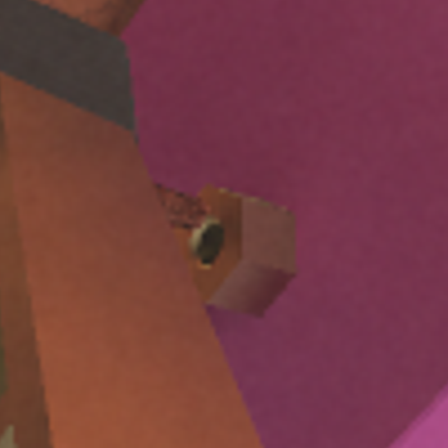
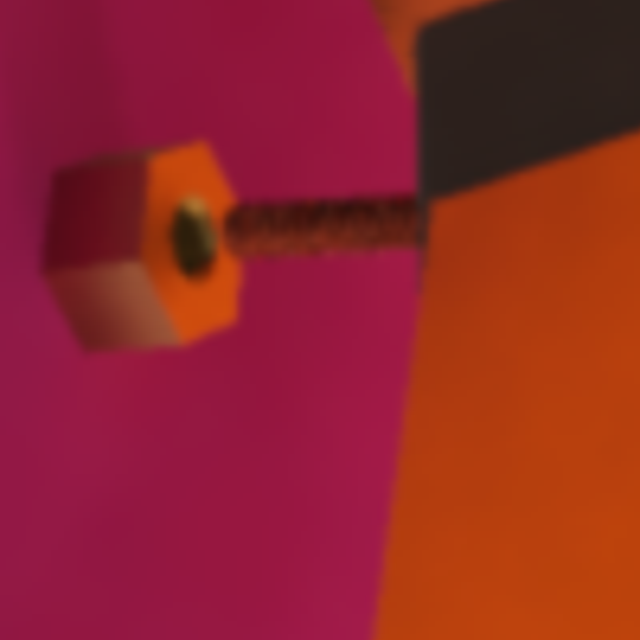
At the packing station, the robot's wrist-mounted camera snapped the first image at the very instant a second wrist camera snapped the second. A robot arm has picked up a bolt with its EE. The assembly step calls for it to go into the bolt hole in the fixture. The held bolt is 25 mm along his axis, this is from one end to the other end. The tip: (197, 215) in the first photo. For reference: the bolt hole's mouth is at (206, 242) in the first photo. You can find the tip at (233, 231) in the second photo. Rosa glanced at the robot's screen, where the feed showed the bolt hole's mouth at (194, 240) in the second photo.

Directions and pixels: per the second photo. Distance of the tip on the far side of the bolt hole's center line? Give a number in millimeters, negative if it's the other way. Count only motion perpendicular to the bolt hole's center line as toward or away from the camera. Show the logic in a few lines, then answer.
The second photo: tip at (233, 231), bolt hole at (194, 240)
The first photo: tip at (197, 215), bolt hole at (206, 242)
Let g be the gap along the axis, d the offset away from the second photo's camera, and s the offset downward in the second photo
s ≈ -0.2 mm
In the second photo it looks 2.1 mm out along the axis: 0.86 g + 0.51 d = 2.1
In the first photo it looks -2.1 mm across the axis (down is positive): -0.96 d - 0.29 s = -2.1
Solving: g = 1.1 mm, d = 2.2 mm
So: +2.2
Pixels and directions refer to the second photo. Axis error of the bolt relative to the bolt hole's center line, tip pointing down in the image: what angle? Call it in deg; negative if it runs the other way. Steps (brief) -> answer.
Tip at (233, 231)
10 mm back along its center line: (405, 221)
If it were straight, that would be at (402, 212)
The difference has a component of 8.4 px down in the image
At about 19.81 px/mm, that's 8.4 / 19.81 = 0.4 mm
Its rear end leans asin(0.4 / 10) = 2° that way, so its tip points up in the image
So: -2
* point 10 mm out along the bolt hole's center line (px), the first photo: (113, 217)
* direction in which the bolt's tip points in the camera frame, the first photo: [0.81, 0.28, 0.51]
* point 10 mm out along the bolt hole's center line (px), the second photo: (364, 222)
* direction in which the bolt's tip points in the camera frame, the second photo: [-0.89, 0.12, 0.43]
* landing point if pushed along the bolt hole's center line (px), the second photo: (216, 233)
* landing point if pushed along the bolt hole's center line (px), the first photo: (206, 217)
